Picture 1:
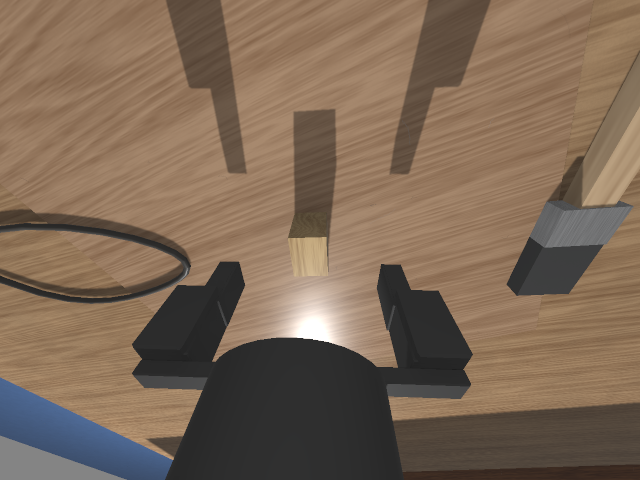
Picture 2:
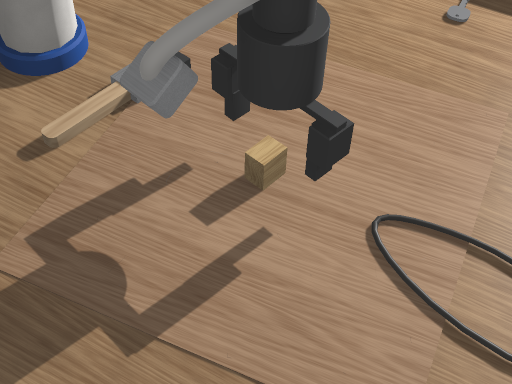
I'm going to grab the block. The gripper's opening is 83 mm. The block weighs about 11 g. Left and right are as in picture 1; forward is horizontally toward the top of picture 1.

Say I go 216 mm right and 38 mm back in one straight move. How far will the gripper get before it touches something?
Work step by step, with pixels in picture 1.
Path of the gripper's tip: [309, 274] to [632, 324]
Height above the table: 32 mm to 32 mm
Nothing is in the way.
Answer: All the way
